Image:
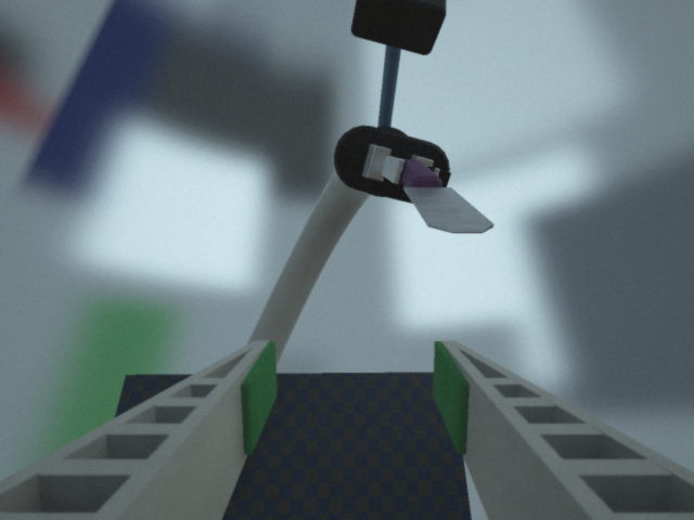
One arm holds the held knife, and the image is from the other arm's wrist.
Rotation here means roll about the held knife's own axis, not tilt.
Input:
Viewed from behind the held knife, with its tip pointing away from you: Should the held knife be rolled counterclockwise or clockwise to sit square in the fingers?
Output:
counterclockwise

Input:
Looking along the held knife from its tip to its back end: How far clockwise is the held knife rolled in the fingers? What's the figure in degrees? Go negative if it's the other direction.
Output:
-14
